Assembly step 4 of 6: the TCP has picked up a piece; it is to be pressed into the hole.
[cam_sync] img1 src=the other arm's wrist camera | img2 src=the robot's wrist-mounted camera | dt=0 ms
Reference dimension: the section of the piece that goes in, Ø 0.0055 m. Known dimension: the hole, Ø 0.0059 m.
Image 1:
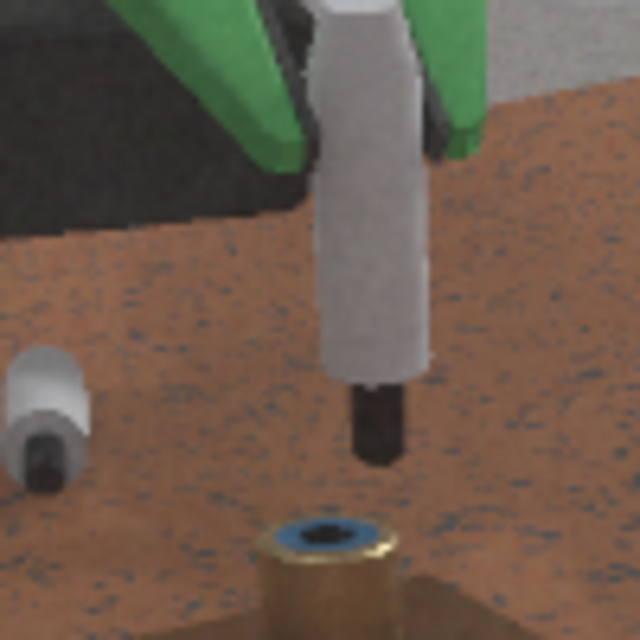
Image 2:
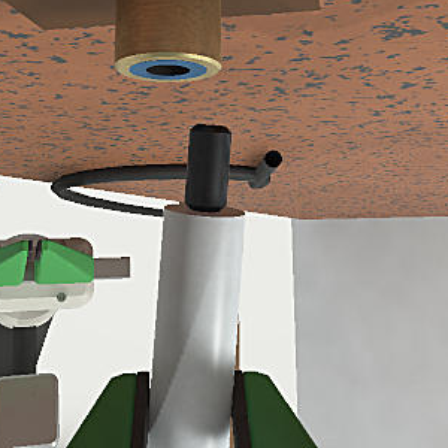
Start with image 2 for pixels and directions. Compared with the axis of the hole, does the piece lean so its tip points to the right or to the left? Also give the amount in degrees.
right, 4 degrees
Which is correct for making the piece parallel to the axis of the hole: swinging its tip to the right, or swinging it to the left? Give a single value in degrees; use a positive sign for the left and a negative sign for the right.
+4
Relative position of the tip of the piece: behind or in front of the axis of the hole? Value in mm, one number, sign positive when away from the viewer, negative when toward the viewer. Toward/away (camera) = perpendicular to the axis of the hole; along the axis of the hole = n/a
0.0
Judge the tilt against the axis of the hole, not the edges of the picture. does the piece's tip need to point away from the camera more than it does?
yes
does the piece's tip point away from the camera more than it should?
no
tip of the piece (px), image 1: [379, 457]
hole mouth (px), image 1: [327, 535]
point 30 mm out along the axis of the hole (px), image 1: [316, 239]
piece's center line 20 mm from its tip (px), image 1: [372, 276]
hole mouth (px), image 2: [168, 70]
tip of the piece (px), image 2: [211, 125]
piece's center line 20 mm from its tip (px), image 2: [199, 279]
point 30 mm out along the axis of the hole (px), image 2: [165, 307]
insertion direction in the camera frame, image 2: [0.00, -0.97, 0.24]
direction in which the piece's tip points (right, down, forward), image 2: [0.07, -1.00, 0.03]
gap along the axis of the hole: 7.4 mm
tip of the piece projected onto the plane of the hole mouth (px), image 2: [210, 70]
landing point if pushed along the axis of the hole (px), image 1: [382, 528]
